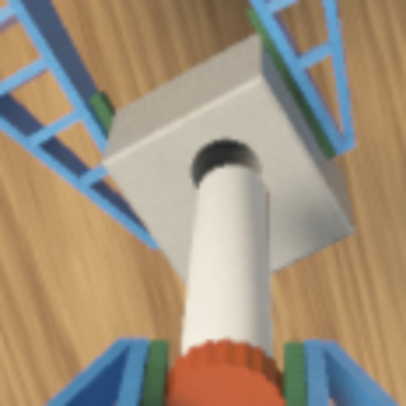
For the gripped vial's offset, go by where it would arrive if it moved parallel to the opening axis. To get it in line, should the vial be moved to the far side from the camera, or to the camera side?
To the far side from the camera, 7.0 mm.
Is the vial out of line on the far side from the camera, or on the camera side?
On the camera side, 7.0 mm.
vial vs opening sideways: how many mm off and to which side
1.3 mm, right
